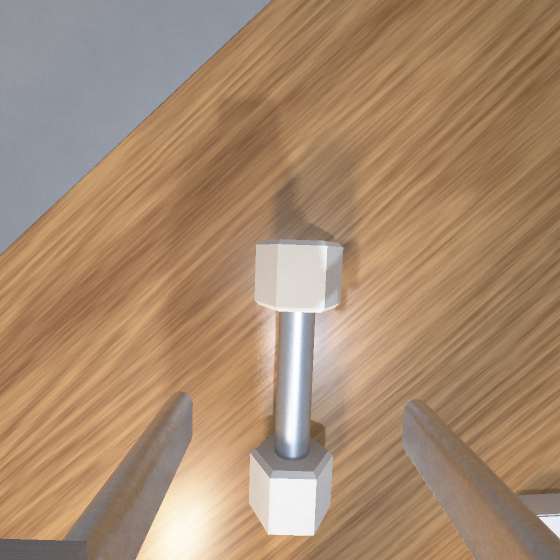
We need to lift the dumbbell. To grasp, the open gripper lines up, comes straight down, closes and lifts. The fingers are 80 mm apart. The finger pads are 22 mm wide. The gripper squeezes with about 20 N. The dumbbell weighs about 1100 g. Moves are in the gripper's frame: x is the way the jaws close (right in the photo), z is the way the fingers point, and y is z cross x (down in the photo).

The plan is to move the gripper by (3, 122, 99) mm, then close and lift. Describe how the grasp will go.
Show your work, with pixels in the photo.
Open fingertips: (230, 511) and (341, 514)
Their height above the table: 19 mm
Way in: clear.
The fingers overlap it by 29 mm from their tips.
They meet a corner or a slope.
That's too steep for friction to hold.
Answer: It slips out as the fingers close.

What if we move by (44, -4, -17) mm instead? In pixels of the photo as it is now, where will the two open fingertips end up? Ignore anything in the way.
(313, 436) and (554, 444)

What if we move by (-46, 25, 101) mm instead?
(164, 376) and (279, 380)
